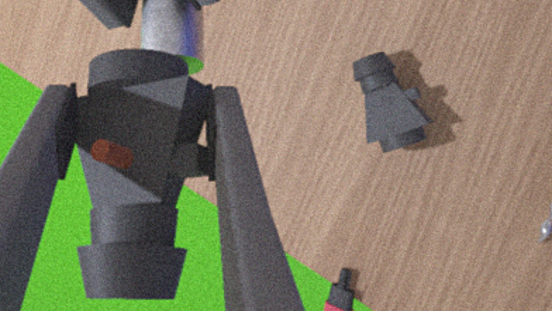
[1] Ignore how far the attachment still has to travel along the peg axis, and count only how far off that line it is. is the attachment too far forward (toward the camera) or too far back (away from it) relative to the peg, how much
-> too far forward, 2.4 mm
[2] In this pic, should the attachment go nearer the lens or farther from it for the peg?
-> Farther
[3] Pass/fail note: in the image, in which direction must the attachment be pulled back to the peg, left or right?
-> Right
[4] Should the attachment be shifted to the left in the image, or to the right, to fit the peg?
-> It should be shifted to the right.
